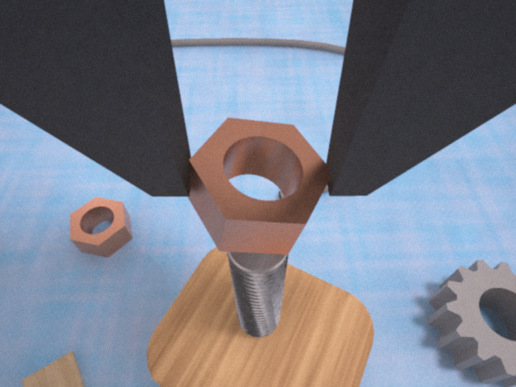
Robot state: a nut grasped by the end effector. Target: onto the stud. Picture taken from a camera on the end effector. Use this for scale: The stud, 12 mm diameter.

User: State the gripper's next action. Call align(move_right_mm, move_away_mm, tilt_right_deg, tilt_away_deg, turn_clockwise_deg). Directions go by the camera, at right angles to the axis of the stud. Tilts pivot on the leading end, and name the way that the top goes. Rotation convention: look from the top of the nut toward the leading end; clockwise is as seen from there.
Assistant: align(0.9, -4.0, -11, 2, 0)

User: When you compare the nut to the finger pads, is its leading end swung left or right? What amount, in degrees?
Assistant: left, 10.7°

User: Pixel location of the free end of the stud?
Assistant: (258, 243)

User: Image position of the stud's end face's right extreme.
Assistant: (289, 242)

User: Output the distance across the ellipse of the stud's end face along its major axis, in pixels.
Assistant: 62 px

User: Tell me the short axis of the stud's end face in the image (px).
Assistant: 55 px

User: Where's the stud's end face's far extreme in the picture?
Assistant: (257, 216)

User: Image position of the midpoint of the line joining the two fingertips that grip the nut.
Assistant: (259, 183)

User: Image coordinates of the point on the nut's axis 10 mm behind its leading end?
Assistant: (263, 167)

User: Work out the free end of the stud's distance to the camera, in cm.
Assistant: 6.6 cm

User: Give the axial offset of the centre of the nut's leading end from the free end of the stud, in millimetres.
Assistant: 7.4 mm

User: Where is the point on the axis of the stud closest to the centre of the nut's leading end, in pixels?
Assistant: (257, 222)
